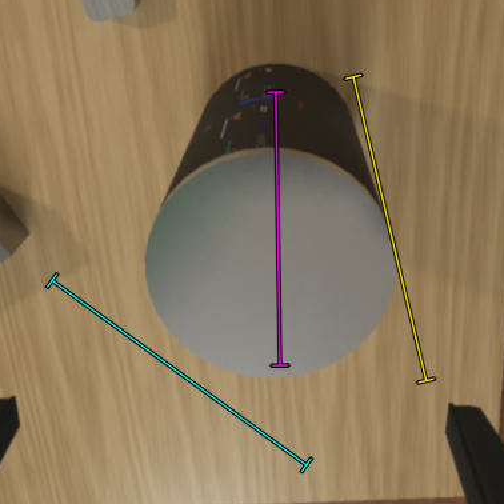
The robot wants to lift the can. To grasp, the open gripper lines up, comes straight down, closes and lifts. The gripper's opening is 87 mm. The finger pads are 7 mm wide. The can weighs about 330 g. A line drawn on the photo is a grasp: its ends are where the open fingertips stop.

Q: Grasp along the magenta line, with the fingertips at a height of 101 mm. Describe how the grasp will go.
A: It's held firmly, and lifts cleanly.
